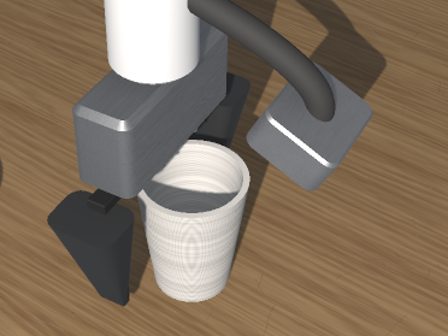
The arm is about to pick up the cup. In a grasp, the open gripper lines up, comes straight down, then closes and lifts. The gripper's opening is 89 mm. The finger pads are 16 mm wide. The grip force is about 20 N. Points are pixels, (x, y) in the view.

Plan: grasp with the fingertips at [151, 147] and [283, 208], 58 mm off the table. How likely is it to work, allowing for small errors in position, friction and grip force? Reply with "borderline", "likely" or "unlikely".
borderline
